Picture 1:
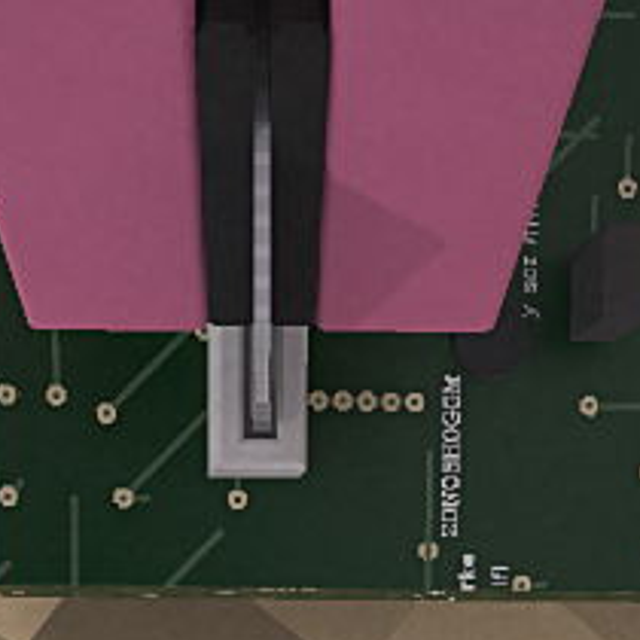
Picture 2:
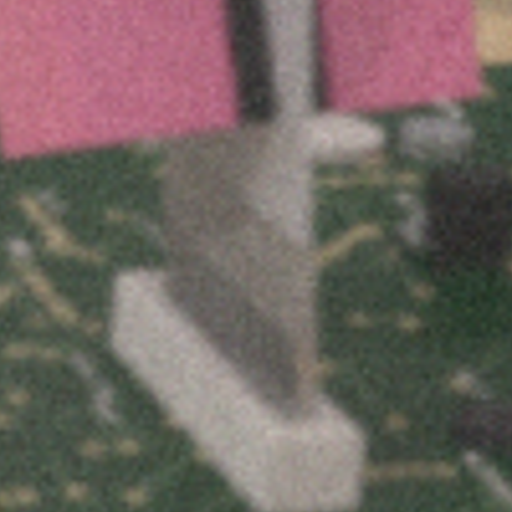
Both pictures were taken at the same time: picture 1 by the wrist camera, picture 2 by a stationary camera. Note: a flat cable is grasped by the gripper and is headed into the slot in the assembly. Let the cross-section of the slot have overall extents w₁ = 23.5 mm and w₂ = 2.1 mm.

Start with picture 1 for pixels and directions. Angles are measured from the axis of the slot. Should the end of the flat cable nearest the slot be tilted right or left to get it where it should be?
left
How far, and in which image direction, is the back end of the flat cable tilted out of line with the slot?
5° to the left
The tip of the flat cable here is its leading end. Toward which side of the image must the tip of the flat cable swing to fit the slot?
Left
